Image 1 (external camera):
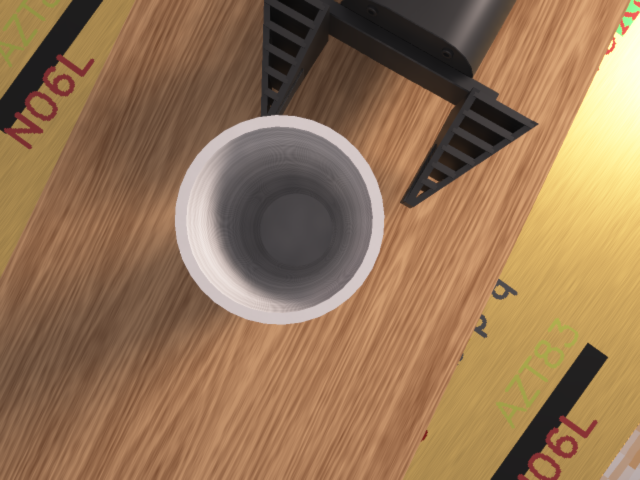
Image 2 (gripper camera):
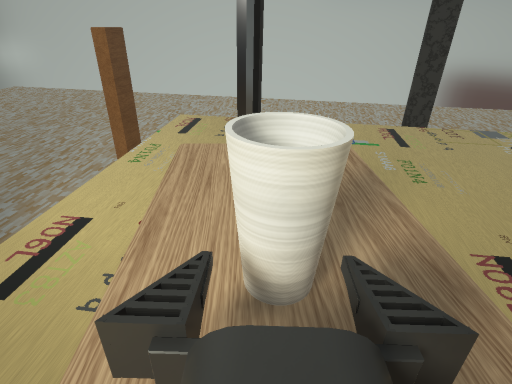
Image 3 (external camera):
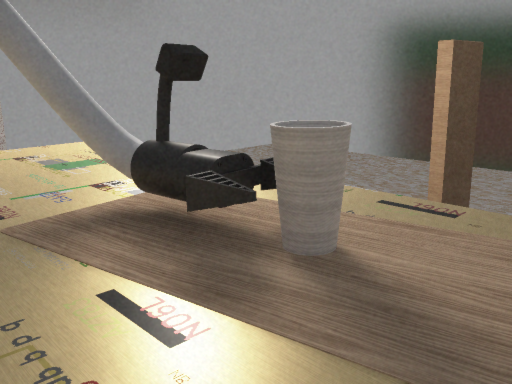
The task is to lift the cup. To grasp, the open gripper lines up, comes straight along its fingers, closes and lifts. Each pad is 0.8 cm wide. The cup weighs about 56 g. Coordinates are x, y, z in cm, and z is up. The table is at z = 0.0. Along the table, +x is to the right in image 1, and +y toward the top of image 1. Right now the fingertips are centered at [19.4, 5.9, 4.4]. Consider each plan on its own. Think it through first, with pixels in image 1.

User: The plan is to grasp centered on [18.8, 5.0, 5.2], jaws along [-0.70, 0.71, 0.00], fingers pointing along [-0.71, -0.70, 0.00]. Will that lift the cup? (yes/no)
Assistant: Open fingertips: [270, 127] and [379, 237]
Their height above the table: 5.2 cm
Way in: clear.
The fingers overlap it by 0.5 cm from their tips.
They meet a corner or a slope.
That's too steep for friction to hold.
Answer: no

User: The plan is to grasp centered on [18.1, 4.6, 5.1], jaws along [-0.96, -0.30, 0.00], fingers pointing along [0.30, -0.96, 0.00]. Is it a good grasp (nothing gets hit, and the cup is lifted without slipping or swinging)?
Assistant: Open fingertips: [234, 216] and [381, 170]
Their height above the table: 5.1 cm
Way in: a finger hits the cup at [228, 201].
Answer: No

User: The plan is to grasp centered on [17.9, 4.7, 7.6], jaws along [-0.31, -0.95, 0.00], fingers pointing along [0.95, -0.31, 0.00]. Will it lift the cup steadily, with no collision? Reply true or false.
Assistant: Open fingertips: [272, 266] and [327, 98]
Their height above the table: 7.6 cm
Way in: a finger hits the cup at [206, 247].
Answer: false
